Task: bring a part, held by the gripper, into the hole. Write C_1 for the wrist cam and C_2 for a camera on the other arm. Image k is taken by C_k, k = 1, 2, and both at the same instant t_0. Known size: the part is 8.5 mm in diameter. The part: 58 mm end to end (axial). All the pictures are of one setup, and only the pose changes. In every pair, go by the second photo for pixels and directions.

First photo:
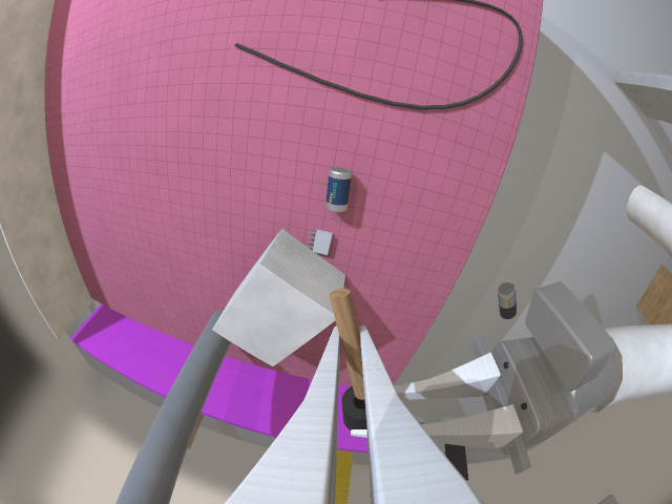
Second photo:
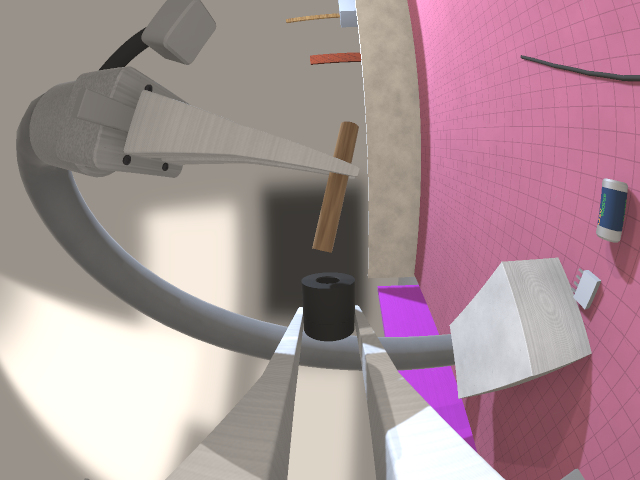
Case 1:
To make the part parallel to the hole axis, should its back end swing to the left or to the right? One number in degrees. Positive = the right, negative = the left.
-14
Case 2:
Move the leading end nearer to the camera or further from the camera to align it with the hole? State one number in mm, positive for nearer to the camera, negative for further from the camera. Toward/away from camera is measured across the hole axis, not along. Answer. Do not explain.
0.3
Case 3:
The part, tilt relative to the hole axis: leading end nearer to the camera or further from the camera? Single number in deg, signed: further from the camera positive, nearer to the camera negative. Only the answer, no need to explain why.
-10
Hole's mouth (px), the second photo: (328, 279)
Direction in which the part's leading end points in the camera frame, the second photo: [-0.22, 0.98, -0.02]

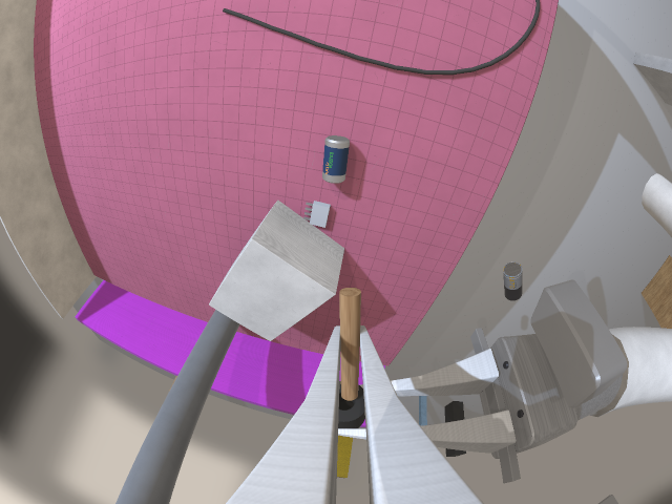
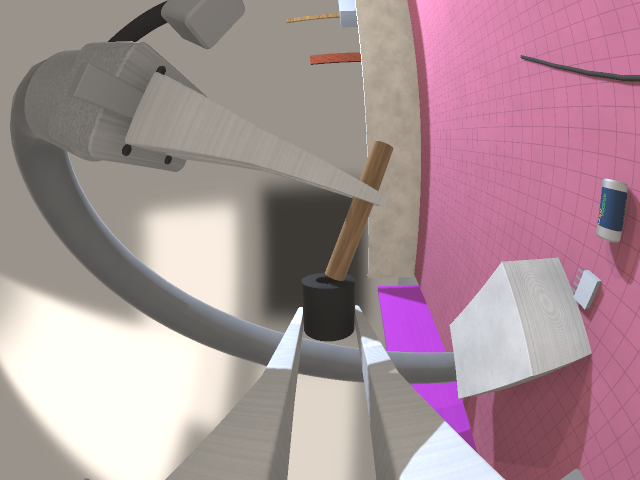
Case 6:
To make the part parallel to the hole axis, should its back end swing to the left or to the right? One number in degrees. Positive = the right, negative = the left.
-22
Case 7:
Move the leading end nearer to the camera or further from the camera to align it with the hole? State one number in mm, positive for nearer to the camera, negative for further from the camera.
-2.4
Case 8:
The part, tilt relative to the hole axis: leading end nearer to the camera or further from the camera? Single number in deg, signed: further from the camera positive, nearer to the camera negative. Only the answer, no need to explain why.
1
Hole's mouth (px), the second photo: (328, 279)
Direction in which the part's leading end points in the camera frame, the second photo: [-0.34, 0.93, 0.16]

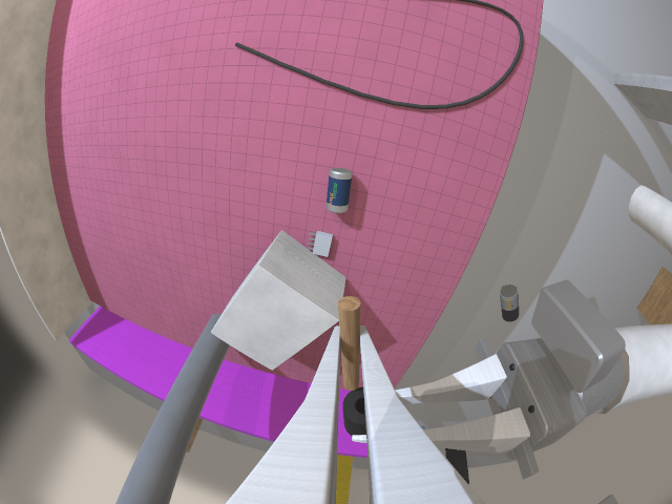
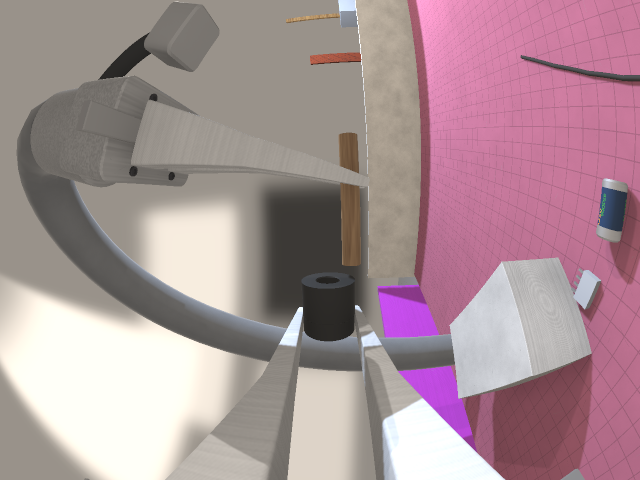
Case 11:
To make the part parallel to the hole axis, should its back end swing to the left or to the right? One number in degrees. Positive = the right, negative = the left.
0
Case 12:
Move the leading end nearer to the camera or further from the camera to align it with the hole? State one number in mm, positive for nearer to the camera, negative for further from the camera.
7.4
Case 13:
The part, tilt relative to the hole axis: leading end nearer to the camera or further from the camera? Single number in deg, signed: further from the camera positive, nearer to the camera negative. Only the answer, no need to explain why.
0
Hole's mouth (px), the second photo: (328, 279)
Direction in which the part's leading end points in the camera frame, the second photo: [0.03, 0.99, 0.15]
